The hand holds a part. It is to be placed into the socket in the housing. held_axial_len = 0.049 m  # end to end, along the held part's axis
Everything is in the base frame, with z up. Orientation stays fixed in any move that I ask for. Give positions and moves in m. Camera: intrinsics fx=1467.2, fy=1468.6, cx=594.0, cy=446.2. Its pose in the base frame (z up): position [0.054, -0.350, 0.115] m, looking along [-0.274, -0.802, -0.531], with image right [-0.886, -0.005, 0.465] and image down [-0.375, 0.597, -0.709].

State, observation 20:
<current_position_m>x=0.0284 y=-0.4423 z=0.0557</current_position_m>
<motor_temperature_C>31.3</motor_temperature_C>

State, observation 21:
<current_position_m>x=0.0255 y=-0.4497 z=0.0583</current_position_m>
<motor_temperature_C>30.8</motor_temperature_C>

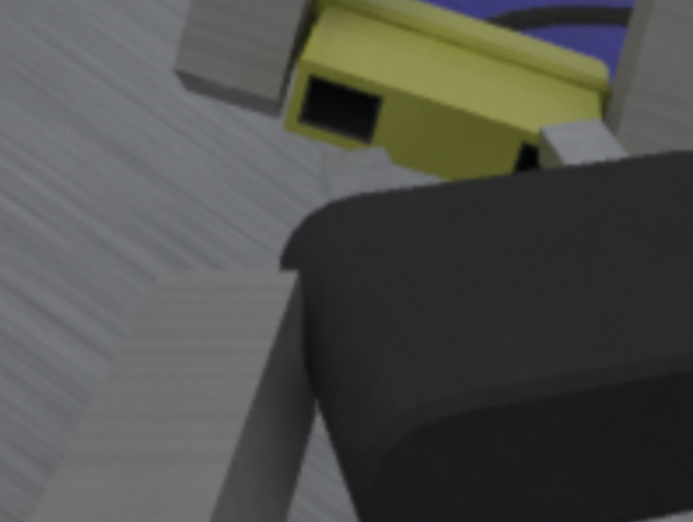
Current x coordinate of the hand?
0.0255 m
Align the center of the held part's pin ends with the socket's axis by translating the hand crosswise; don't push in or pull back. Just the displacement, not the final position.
x=0.0011 y=0.0002 z=-0.0017
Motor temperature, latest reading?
30.8 C
